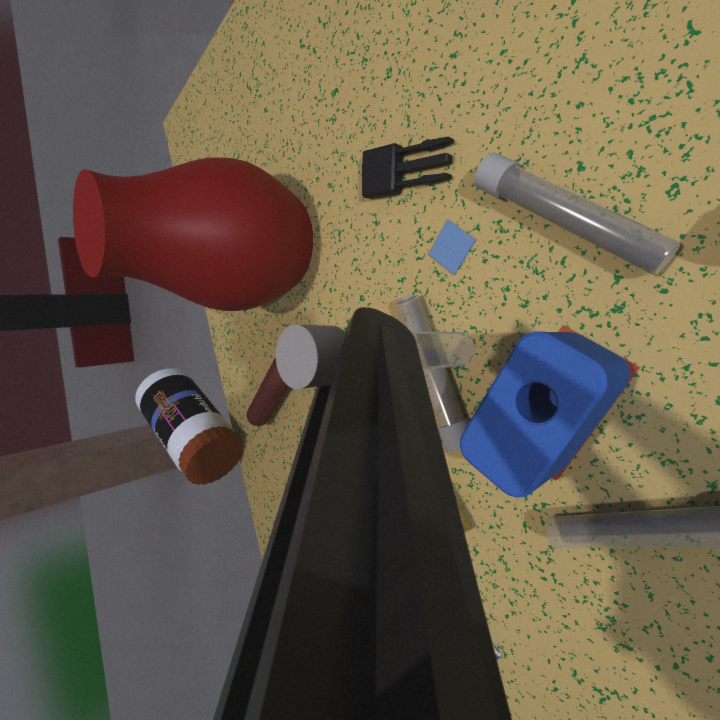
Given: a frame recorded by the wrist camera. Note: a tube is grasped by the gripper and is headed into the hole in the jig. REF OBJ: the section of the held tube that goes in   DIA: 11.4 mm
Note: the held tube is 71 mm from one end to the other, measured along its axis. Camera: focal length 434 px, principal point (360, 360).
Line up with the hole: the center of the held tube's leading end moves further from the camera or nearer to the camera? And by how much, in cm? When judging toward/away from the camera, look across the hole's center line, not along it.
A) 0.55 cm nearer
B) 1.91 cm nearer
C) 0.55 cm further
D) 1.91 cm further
B
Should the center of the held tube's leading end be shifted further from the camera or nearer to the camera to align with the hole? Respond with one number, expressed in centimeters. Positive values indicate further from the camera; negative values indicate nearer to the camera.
-1.91
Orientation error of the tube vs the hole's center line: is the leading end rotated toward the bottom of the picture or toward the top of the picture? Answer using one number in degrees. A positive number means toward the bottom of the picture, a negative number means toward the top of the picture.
0.0
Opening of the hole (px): (534, 402)
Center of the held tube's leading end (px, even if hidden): (460, 348)
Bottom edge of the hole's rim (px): (538, 423)
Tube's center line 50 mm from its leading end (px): (361, 353)
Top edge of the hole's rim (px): (530, 382)
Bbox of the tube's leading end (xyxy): [446, 333, 474, 364]
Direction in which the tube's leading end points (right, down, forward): [0.66, -0.04, 0.75]
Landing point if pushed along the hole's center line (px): (467, 348)
